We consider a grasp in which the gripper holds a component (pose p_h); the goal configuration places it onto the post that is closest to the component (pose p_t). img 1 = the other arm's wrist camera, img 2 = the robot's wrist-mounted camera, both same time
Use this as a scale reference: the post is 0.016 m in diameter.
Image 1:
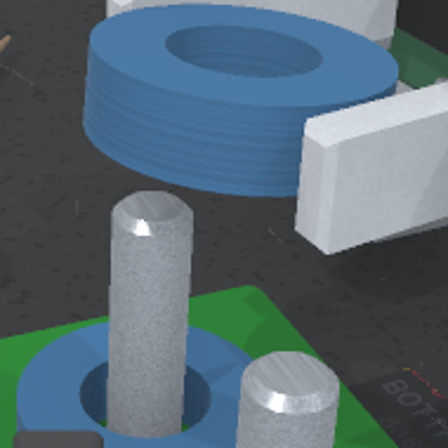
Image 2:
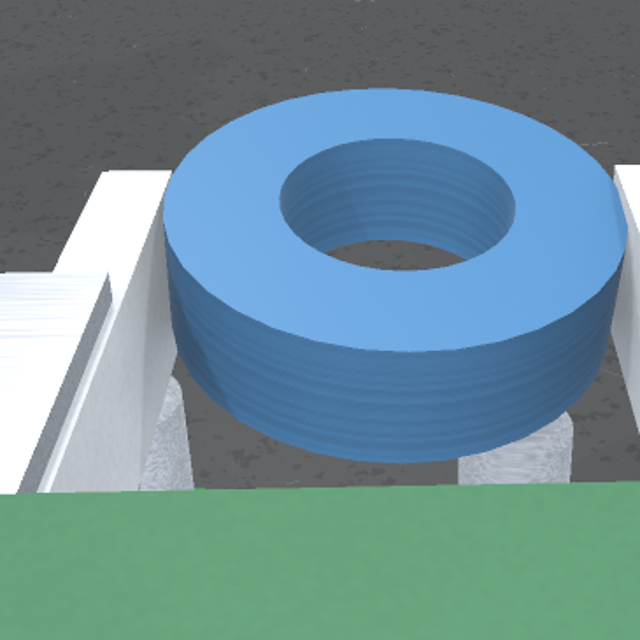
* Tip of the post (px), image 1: [153, 206]
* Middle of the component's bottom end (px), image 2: [392, 304]
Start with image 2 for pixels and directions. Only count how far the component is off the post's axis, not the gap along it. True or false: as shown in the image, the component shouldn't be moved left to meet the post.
True
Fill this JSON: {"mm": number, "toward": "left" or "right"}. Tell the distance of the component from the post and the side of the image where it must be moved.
{"mm": 17, "toward": "right"}
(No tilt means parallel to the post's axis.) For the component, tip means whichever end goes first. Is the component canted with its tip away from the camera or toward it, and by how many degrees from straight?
Tip away from the camera, 6°
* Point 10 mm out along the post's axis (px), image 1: [155, 161]
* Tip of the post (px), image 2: [516, 414]
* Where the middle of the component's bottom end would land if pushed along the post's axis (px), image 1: [225, 239]
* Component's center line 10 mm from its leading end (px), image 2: [396, 240]
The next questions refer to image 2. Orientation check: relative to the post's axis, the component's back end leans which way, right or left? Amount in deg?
4 degrees right
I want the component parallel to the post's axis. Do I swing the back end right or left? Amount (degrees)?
4 degrees left
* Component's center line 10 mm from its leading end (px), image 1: [239, 82]
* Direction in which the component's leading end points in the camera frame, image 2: [-0.06, 0.83, 0.56]
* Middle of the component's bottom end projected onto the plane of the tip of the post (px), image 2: [395, 443]
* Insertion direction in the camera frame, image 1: [-0.03, 0.88, 0.48]
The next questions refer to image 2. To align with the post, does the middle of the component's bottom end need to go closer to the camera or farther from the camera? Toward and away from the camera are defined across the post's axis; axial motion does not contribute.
Farther
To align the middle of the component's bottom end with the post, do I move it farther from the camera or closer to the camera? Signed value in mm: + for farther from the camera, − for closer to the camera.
+7
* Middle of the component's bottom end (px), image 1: [233, 134]
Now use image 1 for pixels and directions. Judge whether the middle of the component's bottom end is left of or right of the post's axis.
Right
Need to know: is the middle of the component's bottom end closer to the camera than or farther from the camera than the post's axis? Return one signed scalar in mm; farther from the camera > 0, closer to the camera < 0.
-11
